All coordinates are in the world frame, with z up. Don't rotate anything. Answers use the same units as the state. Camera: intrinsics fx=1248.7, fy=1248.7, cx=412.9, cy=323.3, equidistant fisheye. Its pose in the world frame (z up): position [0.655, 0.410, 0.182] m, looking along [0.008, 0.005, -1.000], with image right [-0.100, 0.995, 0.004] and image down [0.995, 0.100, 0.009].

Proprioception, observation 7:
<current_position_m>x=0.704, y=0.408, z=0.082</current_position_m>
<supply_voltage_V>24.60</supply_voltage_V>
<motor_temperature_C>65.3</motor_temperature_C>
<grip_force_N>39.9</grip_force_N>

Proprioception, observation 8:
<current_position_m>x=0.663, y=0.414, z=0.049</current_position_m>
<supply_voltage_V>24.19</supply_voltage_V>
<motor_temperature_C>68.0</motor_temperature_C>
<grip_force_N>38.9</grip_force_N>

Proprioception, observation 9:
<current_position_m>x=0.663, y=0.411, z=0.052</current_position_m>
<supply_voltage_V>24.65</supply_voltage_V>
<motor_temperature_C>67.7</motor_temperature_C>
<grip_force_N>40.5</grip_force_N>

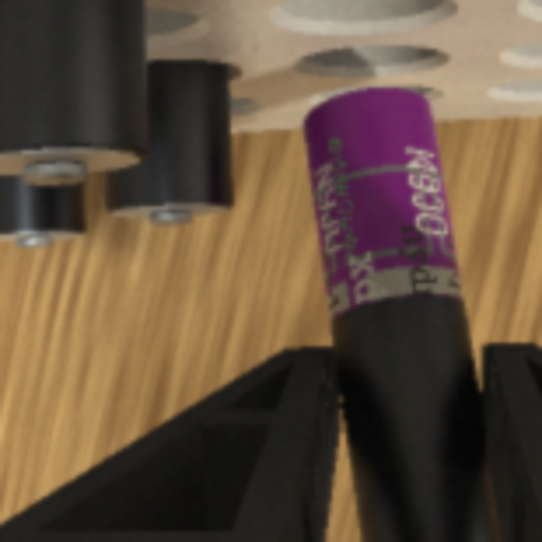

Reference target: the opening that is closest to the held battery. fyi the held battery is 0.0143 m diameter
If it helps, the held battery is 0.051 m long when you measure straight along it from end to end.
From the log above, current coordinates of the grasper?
x=0.663, y=0.411, z=0.052
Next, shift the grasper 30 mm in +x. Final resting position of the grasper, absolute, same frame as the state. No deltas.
x=0.693, y=0.411, z=0.052
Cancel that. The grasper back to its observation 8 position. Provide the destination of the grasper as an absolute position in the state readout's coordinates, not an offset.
x=0.663, y=0.414, z=0.049
